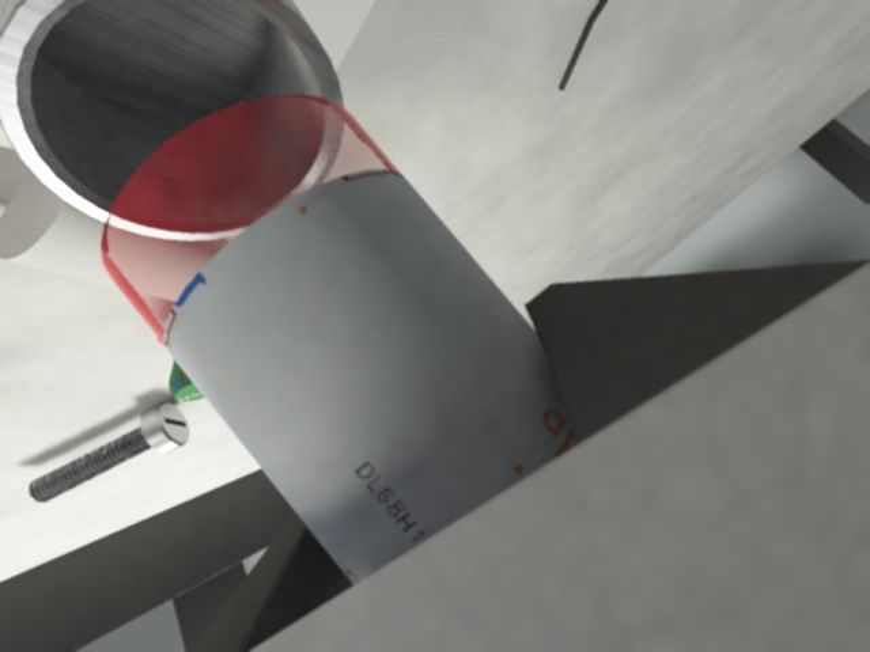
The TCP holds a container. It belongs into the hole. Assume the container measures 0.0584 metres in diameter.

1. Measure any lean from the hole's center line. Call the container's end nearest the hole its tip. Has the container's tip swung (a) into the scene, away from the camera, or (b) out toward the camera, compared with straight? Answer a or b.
b
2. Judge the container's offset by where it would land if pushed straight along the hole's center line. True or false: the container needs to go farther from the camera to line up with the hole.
True
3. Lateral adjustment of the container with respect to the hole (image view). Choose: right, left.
Left
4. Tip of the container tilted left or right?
Left
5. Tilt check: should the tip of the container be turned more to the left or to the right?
right
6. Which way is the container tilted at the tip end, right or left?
Left
